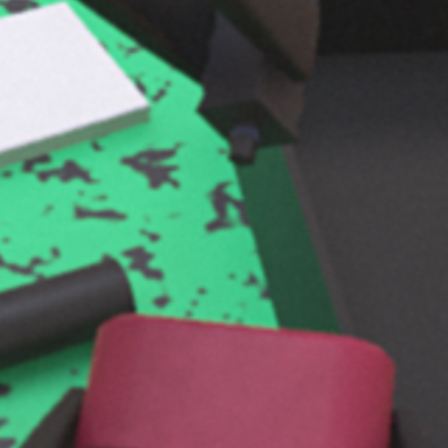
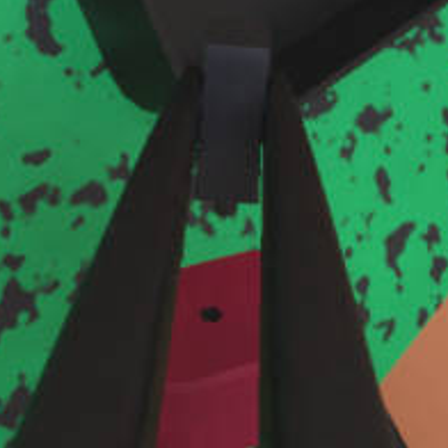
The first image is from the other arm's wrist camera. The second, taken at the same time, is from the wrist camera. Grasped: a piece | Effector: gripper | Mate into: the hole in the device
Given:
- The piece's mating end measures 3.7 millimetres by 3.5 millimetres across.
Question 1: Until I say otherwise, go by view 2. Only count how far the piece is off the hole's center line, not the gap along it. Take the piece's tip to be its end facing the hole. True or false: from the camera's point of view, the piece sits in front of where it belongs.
True

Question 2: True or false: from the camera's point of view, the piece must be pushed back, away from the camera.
True

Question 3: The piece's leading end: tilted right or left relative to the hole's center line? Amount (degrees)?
0°

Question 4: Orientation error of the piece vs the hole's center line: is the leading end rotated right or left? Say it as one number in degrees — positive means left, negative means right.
0

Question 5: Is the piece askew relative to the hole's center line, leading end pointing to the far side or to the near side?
near side

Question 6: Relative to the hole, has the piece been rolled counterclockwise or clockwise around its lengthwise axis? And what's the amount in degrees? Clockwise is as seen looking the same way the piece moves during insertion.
Hard to tell from this view: probably between 55° clockwise and 20° clockwise. A closer look or another angle would help.
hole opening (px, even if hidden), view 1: [232, 355]
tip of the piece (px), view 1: [240, 160]
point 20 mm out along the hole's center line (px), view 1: [254, 212]
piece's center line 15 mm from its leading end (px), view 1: [257, 65]
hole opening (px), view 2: [211, 314]
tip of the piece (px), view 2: [225, 211]
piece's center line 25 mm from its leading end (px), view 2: [236, 63]
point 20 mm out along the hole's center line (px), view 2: [219, 211]
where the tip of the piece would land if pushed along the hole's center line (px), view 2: [214, 342]
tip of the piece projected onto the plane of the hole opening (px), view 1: [212, 338]

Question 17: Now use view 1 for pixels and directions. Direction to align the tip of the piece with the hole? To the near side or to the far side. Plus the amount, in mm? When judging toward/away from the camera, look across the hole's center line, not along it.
far side, 5.8 mm

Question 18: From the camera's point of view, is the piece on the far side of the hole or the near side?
The near side

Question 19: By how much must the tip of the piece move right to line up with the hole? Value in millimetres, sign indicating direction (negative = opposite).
2.8

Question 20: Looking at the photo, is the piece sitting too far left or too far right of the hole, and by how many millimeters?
Too far left, 2.8 mm
